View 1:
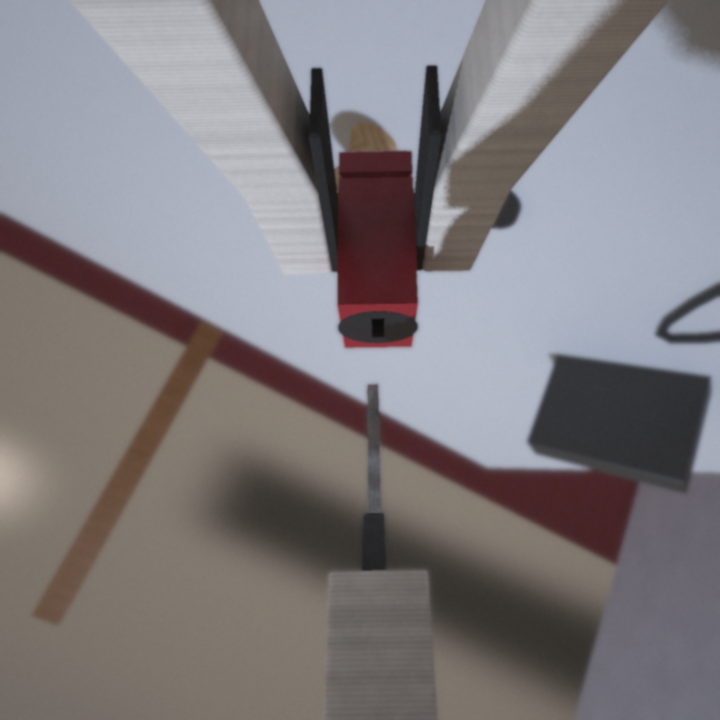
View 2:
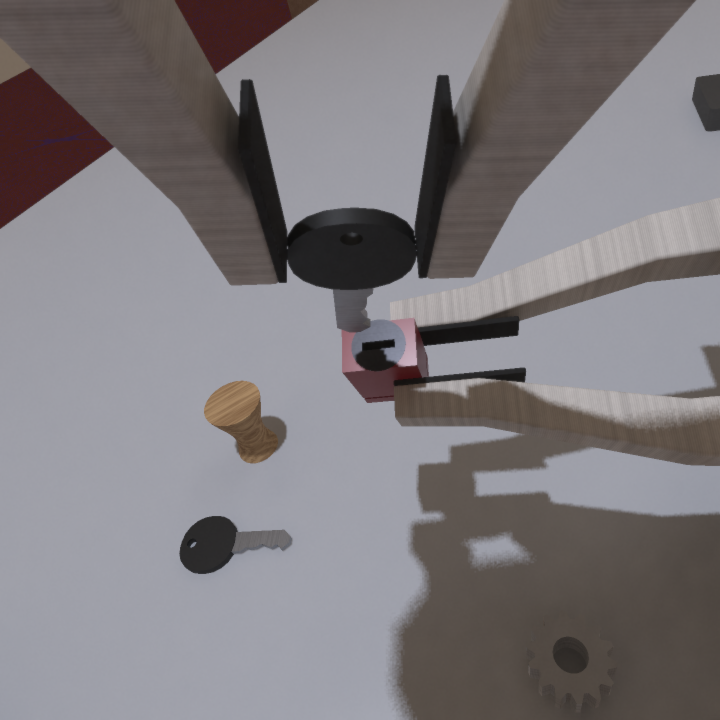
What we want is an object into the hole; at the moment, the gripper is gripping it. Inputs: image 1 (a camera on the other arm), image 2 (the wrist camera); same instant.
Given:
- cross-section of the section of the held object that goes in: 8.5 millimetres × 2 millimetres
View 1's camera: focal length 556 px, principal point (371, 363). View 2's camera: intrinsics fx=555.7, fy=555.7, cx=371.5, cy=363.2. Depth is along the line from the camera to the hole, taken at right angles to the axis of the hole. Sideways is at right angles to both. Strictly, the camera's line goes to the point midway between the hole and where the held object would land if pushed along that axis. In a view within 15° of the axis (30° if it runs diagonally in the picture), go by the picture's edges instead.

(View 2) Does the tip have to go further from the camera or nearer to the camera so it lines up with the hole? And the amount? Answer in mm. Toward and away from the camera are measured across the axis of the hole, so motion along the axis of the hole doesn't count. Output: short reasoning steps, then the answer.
View 2: tip at (354, 328), hole at (378, 345)
View 1: tip at (373, 387), hole at (377, 328)
Let g be the gap along the axis, d the offset away from view 2's camera, and s the offset to the right in view 2
s ≈ -3.0 mm
In view 2 it looks 6.3 mm out along the axis: 0.41 g + 0.91 d + 0.02 s = 6.3
In view 1 it looks 10.5 mm out along the axis: 0.92 g + 0.17 d - 0.35 s = 10.5
Solving: g = 9.8 mm, d = 2.6 mm
So: nearer, 2.6 mm
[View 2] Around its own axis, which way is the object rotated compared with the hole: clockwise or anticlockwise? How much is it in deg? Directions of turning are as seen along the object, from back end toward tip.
anticlockwise, 1 degree
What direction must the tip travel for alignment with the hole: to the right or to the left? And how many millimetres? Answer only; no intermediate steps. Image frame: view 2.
right, 3.0 mm
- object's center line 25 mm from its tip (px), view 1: (375, 527)
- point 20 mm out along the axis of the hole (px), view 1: (379, 439)
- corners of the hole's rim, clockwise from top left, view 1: (371, 318), (384, 317), (384, 337), (371, 337)
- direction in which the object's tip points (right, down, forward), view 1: [-0.01, -0.85, 0.53]
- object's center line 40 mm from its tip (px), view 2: (351, 239)
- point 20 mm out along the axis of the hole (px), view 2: (360, 313)
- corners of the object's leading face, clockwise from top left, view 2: (349, 324), (359, 324), (360, 332), (349, 332)
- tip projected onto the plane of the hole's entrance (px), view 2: (363, 342)
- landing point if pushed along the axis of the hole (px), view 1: (372, 336)
